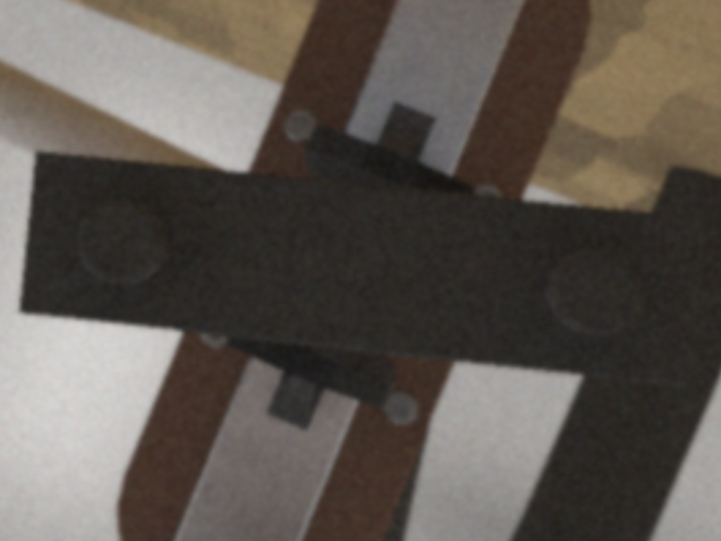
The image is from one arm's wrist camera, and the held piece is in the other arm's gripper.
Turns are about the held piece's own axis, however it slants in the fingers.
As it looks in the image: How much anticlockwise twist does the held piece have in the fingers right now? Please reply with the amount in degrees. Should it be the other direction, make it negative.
16

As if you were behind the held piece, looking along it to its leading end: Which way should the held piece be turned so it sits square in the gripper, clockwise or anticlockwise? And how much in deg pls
16 degrees anticlockwise

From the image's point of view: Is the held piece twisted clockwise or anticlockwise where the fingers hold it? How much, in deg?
16 degrees anticlockwise

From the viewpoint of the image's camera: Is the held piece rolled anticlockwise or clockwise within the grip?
anticlockwise
